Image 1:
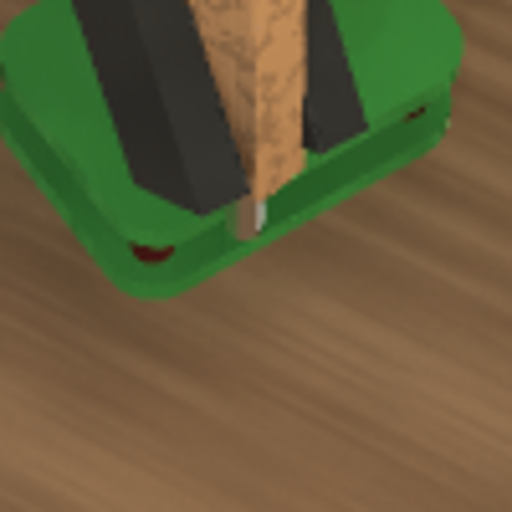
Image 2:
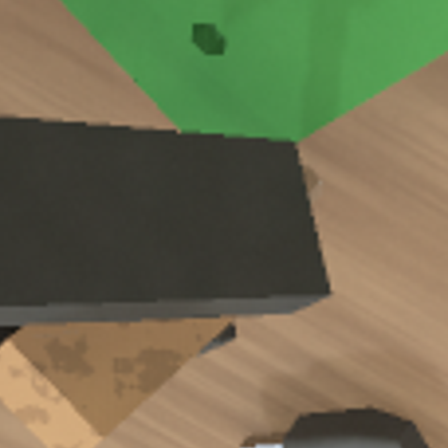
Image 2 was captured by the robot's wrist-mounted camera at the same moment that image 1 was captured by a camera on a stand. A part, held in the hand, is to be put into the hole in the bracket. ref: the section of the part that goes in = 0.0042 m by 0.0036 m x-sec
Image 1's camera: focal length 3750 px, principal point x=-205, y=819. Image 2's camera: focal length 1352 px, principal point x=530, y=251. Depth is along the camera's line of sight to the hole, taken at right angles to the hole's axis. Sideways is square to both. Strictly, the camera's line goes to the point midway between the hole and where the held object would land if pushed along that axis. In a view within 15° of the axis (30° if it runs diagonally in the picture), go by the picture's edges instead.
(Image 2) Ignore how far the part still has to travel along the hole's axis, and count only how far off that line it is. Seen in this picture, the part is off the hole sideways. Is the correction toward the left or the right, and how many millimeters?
Toward the left, 17.4 mm

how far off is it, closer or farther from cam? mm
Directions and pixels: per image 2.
farther, 5.7 mm

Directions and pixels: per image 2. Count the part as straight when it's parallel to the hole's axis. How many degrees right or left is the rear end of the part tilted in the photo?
8.8° left.

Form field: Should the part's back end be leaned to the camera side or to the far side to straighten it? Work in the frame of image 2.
The back end should be leaned 2.7° to the far side.

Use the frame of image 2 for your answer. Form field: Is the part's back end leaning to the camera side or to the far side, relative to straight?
The back end leans 2.7° to the camera side.

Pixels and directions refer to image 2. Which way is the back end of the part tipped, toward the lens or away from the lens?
Toward the lens
